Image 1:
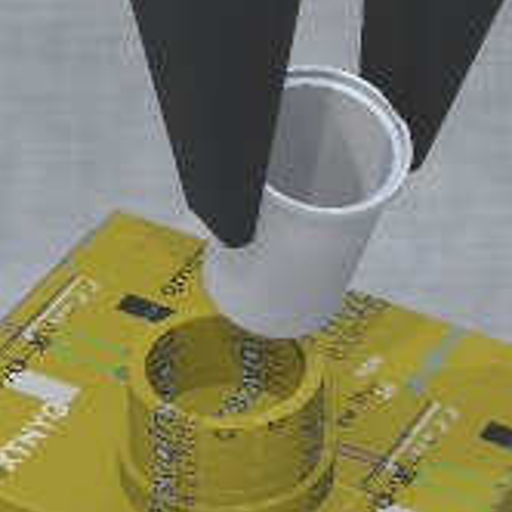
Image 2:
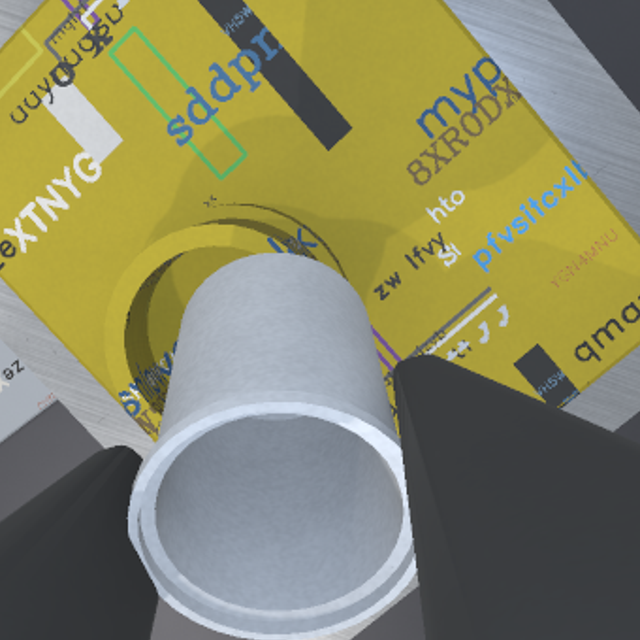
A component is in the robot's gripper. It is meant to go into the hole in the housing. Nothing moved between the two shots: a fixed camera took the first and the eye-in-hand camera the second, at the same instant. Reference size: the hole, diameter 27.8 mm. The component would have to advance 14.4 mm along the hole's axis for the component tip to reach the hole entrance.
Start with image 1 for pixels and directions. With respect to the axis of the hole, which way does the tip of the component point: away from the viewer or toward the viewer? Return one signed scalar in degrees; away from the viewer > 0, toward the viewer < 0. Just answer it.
16.8

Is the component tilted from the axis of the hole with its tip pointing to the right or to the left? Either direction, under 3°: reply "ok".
Left

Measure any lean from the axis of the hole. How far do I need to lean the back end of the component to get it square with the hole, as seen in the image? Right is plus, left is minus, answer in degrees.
-11.5°

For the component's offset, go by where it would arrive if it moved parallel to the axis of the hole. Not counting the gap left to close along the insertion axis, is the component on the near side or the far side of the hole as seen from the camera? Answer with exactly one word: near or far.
far

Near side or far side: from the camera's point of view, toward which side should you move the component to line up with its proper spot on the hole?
Near side

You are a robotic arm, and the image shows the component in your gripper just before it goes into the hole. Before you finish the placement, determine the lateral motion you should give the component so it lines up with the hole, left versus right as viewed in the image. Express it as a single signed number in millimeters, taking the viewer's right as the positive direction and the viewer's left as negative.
-8.2 mm
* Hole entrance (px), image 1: (225, 365)
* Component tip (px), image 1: (273, 277)
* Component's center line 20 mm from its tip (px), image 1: (297, 207)
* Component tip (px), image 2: (275, 341)
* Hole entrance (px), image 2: (219, 344)
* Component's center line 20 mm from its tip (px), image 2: (277, 426)
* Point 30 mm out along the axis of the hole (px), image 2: (180, 385)
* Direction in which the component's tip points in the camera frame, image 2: [-0.01, -0.57, 0.82]
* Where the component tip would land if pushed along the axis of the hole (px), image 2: (285, 325)
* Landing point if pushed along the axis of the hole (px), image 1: (273, 344)
